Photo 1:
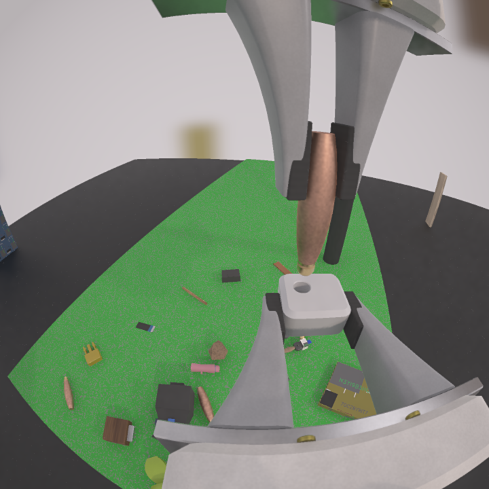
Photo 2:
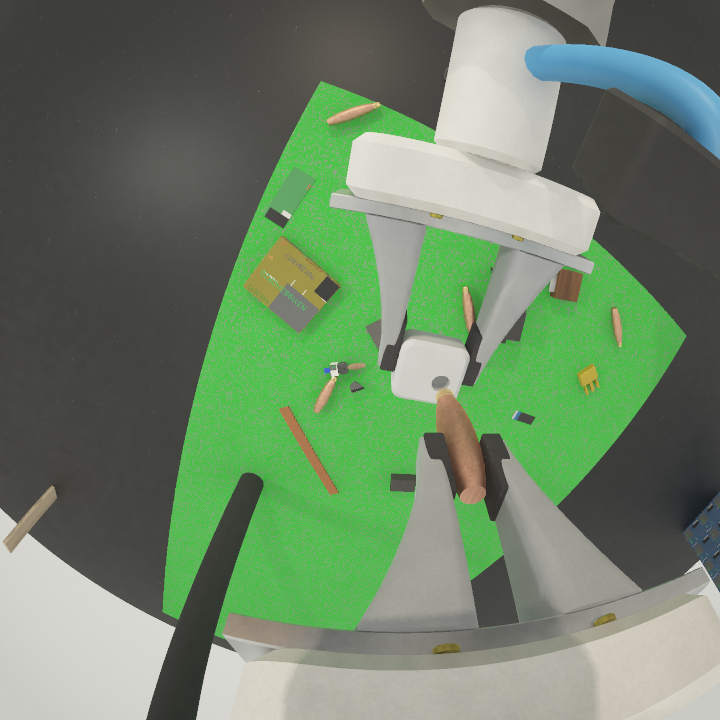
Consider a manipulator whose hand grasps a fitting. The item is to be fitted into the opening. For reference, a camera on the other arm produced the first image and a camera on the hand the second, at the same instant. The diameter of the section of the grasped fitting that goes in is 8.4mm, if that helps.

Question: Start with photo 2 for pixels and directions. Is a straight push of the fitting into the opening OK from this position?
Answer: Yes. It's lined up and straight, so slide it straight in.
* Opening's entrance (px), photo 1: (302, 286)
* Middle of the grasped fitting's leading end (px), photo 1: (304, 271)
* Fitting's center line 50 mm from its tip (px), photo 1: (320, 167)
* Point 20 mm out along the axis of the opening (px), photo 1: (308, 253)
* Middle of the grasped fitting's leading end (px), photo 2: (444, 394)
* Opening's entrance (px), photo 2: (440, 384)
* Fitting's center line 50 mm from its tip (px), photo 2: (465, 467)
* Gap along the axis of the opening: 9.7 mm
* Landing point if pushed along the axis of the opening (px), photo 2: (441, 384)
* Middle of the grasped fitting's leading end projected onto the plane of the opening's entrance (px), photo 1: (301, 286)
